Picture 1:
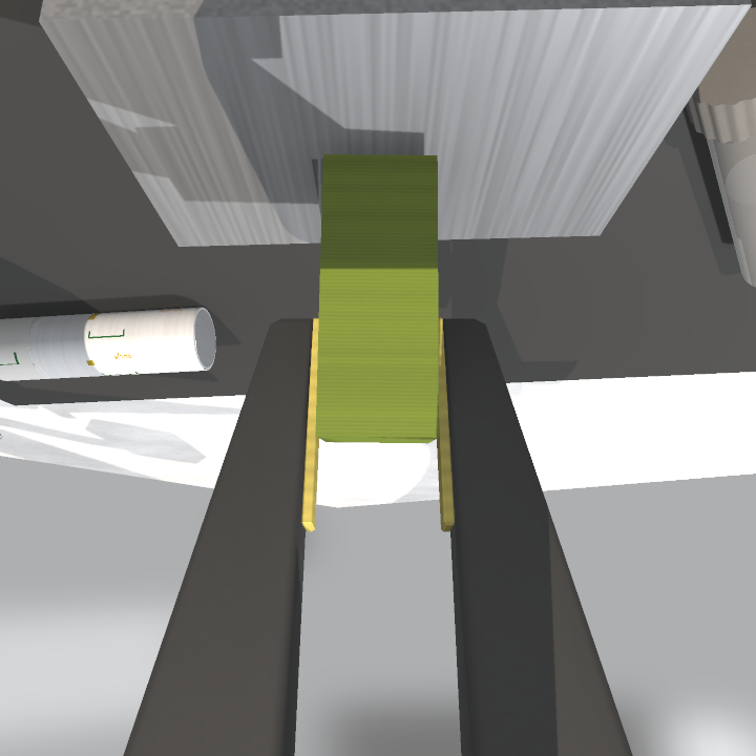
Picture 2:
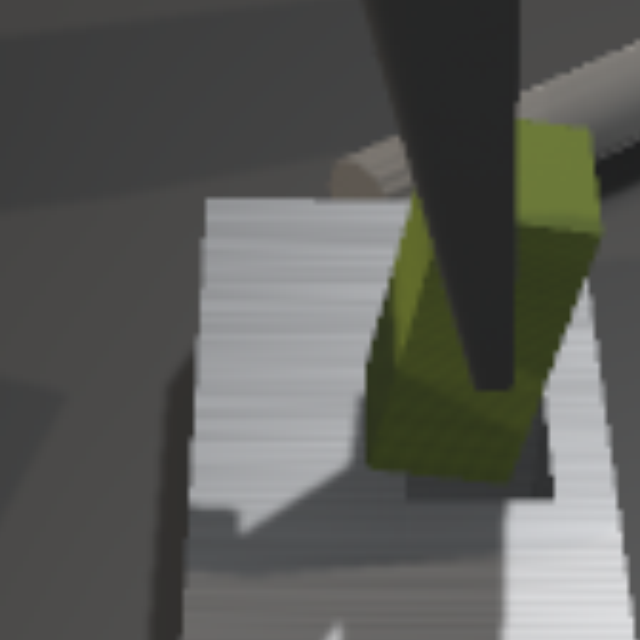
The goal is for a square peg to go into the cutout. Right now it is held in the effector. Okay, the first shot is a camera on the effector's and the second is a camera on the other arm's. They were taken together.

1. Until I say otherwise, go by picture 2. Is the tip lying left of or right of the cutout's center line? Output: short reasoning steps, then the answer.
Tip at (435, 423), cutout at (476, 446)
Gap along the axis ≈ 1.8 mm
Pushed straight in, it lands at (434, 433)
Its miss has a component of 42.7 px left
Scale that way ≈ 8.36 px/mm
Offset = 42.7 / 8.36 = 5.1 mm
So: Left
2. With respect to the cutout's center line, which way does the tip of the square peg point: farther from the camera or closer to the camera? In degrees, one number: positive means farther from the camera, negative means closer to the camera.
1
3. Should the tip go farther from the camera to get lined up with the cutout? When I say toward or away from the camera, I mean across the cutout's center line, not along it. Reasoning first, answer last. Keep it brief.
Picture 2: tip at (435, 423), cutout at (476, 446)
Picture 1: tip at (380, 182), cutout at (368, 191)
Let g be the gap along the axis, d the offset away from picture 2's camera, and s the offset to the right in picture 2
s ≈ -5.1 mm
In picture 2 it looks 2.2 mm out along the axis: 0.68 g + 0.73 d + 0.01 s = 2.2
In picture 1 it looks 2.0 mm across the axis (right is positive): 0.99 d - 0.11 s = 2.0
Solving: g = 1.7 mm, d = 1.5 mm
So: No
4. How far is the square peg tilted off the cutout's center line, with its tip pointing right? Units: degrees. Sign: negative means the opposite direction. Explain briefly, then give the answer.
Tip at (435, 423)
30 mm back along its center line: (493, 246)
If it were straight, that would be at (450, 235)
The difference has a component of 44.3 px right
At about 9.16 px/mm, that's 44.3 / 9.16 = 4.8 mm
Its back end leans asin(4.8 / 30) = 9° that way, so its tip points left
So: -9
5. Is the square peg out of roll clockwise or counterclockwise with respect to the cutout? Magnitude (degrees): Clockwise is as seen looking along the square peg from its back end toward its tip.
0 degrees
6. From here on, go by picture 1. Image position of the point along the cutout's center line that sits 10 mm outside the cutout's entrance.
(369, 243)
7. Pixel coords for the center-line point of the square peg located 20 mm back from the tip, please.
(378, 302)
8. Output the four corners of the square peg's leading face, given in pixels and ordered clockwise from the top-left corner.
(323, 154), (437, 155), (428, 206), (332, 205)
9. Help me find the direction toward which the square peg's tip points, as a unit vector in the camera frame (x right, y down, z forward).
[0.01, -0.99, 0.16]
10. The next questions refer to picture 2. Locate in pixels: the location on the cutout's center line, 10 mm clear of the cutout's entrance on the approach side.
(482, 387)
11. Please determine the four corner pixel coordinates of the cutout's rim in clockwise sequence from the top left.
(401, 393), (544, 394), (555, 501), (405, 500)
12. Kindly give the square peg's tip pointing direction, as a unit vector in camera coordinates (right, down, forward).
[-0.21, 0.67, 0.72]
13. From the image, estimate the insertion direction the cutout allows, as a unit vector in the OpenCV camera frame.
[-0.05, 0.70, 0.71]
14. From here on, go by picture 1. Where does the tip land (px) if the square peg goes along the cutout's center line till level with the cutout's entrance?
(379, 173)
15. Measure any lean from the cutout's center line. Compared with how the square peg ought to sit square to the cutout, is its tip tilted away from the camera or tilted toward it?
Toward it
